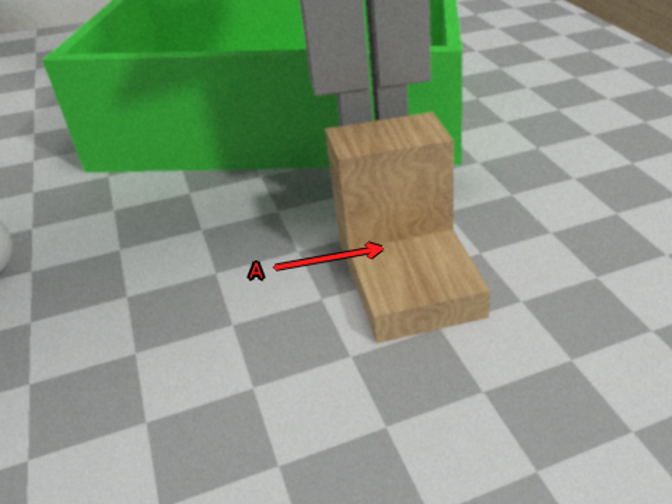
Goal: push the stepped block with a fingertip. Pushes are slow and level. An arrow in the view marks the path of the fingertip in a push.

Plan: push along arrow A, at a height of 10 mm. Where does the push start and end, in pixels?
From (276, 267) to (380, 248)

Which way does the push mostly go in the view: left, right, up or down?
right

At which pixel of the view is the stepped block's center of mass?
(399, 219)

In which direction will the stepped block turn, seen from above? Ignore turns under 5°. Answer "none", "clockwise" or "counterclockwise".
none
